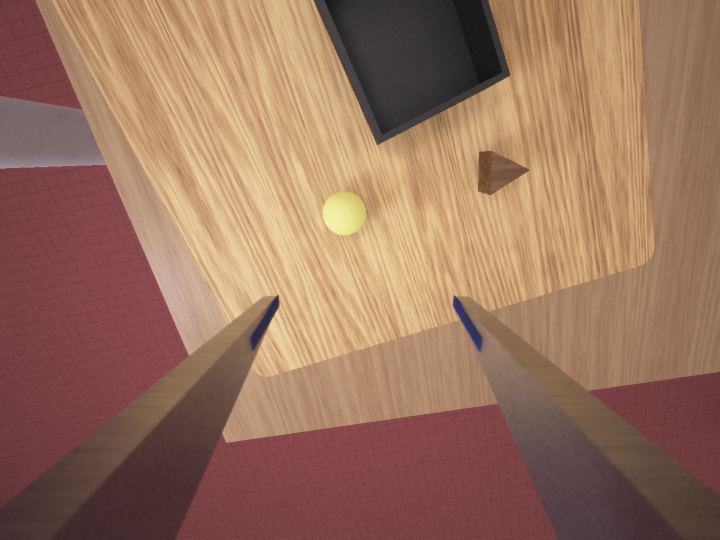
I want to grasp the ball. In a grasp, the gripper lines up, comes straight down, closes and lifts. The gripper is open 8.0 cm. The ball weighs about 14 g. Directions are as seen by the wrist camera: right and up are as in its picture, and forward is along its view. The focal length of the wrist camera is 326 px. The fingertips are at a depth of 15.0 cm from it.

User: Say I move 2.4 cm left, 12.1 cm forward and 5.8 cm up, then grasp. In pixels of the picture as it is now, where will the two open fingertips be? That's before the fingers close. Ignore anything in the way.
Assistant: (286, 218) and (382, 217)

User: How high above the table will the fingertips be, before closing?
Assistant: 1.5 cm

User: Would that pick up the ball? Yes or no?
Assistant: Yes

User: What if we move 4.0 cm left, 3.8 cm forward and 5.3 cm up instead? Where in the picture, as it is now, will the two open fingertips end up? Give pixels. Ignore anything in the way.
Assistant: (226, 202) and (365, 201)

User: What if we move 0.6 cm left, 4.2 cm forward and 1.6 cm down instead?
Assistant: (287, 320) and (422, 321)

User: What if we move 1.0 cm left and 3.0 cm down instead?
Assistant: (257, 364) and (431, 365)

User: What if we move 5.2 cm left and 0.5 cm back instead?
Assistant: (160, 301) and (338, 301)

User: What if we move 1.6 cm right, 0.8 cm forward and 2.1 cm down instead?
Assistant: (316, 341) and (481, 341)

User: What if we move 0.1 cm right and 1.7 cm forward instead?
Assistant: (289, 297) and (445, 297)

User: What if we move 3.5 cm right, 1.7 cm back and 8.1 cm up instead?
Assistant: (353, 108) and (549, 106)

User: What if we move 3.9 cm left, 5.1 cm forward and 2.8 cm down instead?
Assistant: (237, 338) and (366, 338)
